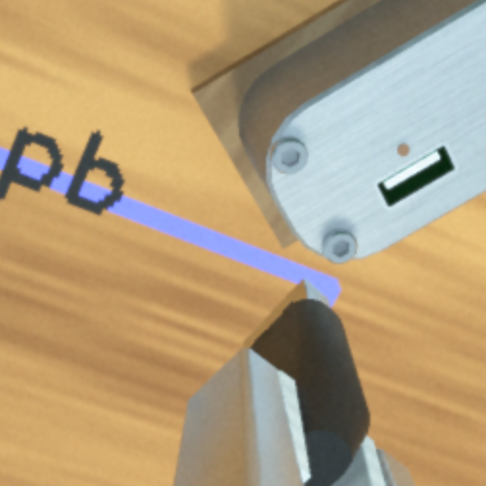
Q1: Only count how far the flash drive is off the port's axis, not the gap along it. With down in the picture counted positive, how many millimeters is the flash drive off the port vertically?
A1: 7.8 mm
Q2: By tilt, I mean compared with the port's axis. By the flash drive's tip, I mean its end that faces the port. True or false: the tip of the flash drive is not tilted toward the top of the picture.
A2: True
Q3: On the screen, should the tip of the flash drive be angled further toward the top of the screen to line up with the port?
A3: Yes
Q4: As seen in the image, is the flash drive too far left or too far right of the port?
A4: Too far left
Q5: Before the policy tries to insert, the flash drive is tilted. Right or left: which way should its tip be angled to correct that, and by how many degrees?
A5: Left, 10 degrees
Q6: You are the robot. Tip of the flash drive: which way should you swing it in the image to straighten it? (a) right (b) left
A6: b
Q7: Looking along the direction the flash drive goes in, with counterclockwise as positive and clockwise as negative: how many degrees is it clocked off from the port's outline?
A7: 19°
